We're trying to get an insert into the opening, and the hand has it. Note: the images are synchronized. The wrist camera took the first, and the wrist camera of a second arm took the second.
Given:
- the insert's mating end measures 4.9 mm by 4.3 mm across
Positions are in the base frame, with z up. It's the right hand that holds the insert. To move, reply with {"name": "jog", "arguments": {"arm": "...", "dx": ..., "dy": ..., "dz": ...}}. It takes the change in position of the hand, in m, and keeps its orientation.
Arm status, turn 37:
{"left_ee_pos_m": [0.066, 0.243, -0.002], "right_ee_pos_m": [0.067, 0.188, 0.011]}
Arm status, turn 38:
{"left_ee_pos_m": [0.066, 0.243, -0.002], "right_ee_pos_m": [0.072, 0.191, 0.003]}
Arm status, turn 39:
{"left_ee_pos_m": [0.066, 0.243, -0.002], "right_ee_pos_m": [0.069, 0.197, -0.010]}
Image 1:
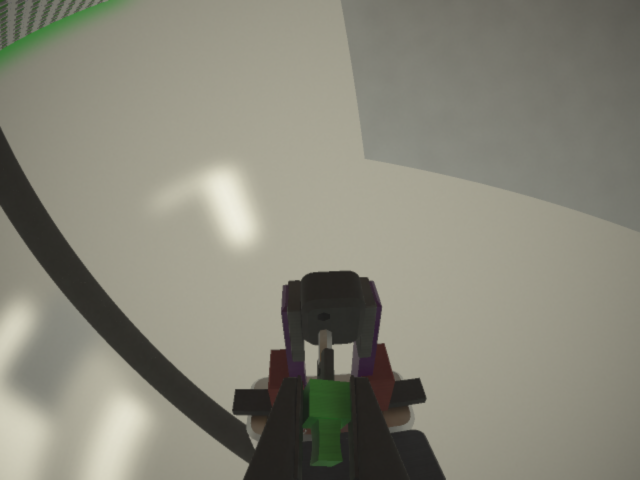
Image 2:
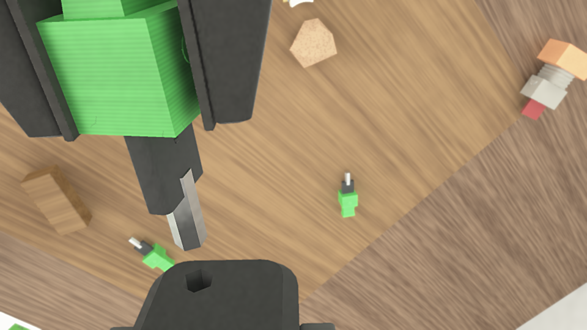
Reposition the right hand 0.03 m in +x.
{"name": "jog", "arguments": {"arm": "right", "dx": 0.030, "dy": 0.000, "dz": 0.000}}

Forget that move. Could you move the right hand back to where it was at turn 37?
{"name": "jog", "arguments": {"arm": "right", "dx": -0.002, "dy": -0.009, "dz": 0.021}}
